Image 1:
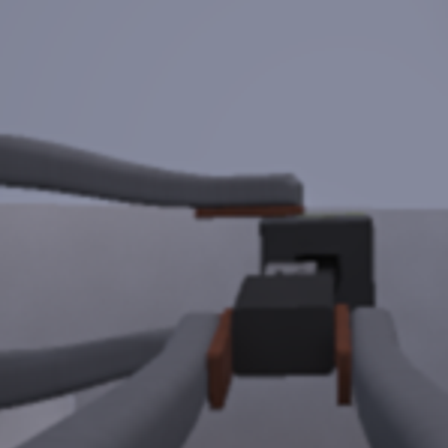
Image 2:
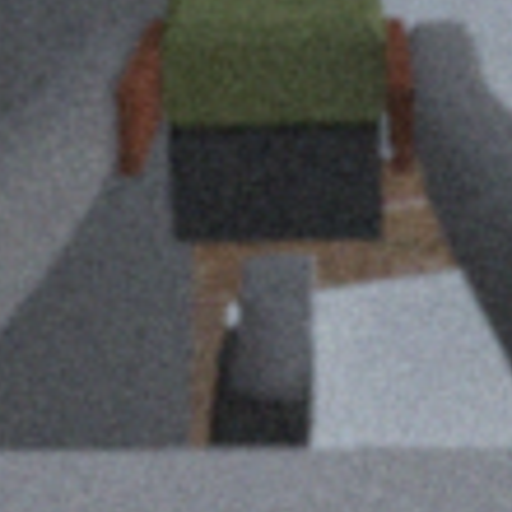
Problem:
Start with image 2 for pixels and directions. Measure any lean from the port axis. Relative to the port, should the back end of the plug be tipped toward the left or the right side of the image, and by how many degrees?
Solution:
Toward the right side, 7 degrees
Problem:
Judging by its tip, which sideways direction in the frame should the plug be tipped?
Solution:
Left
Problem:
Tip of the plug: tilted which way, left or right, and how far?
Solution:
7° to the right
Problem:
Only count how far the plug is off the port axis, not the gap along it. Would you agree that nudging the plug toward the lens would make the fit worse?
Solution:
Yes
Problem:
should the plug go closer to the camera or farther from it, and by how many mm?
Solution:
farther from the camera, 5 mm
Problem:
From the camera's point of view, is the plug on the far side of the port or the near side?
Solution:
The near side
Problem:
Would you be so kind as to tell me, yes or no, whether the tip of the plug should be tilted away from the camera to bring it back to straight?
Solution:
No
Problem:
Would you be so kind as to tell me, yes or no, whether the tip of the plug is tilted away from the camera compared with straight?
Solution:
Yes
